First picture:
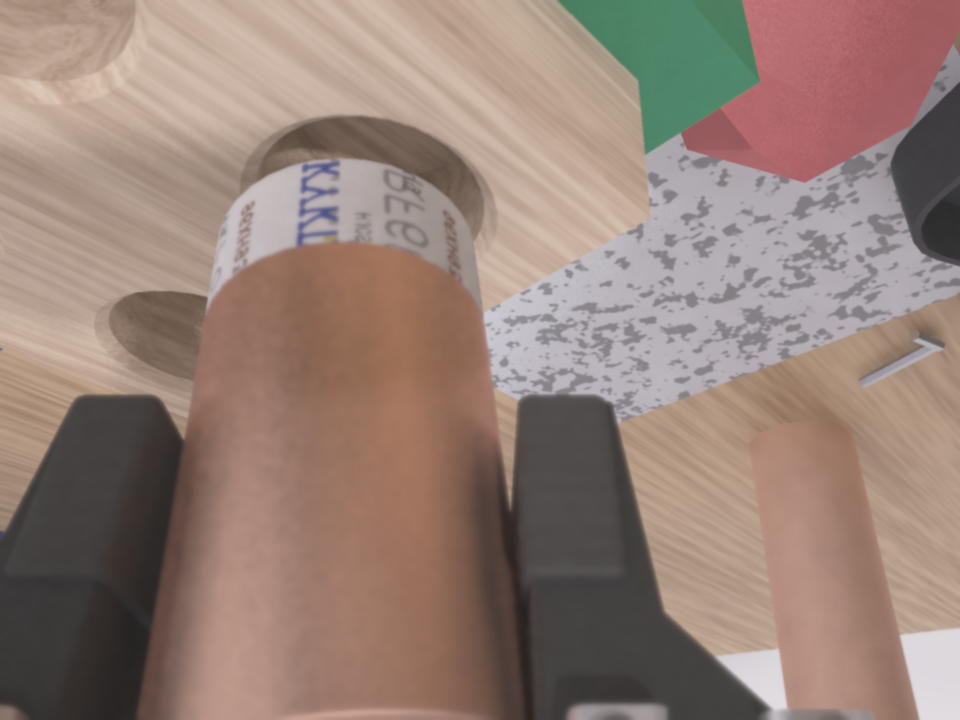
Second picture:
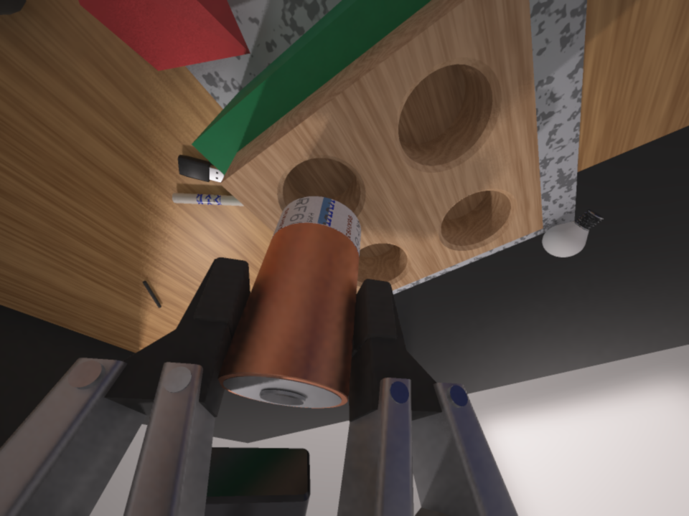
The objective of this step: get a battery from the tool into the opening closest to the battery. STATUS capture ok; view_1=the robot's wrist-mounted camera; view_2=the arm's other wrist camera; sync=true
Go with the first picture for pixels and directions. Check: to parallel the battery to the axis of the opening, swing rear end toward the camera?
No
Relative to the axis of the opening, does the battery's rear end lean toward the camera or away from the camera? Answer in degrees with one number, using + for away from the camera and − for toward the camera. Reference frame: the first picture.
-9
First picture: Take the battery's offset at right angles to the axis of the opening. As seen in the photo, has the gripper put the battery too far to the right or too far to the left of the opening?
It has put it too far to the left.
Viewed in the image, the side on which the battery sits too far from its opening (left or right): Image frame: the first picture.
Left
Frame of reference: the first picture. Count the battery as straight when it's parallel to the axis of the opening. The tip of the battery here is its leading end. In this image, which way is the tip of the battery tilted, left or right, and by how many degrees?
Left, 6 degrees
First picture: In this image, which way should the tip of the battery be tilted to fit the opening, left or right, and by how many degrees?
Right, 6 degrees
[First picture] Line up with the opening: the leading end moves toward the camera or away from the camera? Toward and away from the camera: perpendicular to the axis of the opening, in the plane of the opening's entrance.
Away
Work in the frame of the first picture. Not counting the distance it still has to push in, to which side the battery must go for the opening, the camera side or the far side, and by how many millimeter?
To the far side, 5.9 mm.
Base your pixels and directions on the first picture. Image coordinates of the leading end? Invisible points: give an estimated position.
(349, 261)
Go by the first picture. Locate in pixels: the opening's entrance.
(370, 216)
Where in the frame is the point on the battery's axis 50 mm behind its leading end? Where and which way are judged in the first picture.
(345, 641)
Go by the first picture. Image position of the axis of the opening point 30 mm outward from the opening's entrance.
(341, 393)
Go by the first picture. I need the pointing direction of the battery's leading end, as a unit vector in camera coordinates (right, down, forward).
[-0.10, -0.77, 0.63]
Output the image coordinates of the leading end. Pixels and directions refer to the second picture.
(320, 229)
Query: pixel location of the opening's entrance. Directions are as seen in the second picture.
(322, 198)
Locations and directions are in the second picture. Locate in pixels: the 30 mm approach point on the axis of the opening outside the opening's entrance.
(323, 245)
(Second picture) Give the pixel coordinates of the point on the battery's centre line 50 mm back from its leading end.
(293, 351)
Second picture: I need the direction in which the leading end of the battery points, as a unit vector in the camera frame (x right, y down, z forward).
[0.10, -0.76, 0.64]
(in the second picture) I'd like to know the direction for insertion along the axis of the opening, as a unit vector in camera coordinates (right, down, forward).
[-0.07, -0.70, 0.71]
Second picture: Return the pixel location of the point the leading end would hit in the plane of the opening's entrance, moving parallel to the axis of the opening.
(320, 210)
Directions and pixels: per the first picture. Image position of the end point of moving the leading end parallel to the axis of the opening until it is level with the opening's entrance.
(362, 186)
